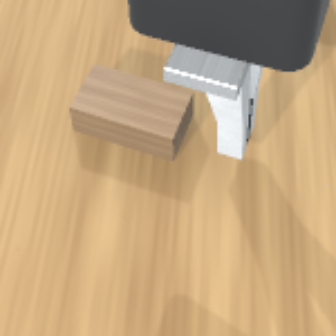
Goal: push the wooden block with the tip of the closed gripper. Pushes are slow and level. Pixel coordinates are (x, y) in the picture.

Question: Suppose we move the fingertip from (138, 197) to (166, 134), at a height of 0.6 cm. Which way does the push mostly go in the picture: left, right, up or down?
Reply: up

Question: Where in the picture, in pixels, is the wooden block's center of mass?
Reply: (132, 111)

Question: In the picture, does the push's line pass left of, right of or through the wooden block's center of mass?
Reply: Right of it

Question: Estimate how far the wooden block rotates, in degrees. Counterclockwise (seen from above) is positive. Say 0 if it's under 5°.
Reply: 31
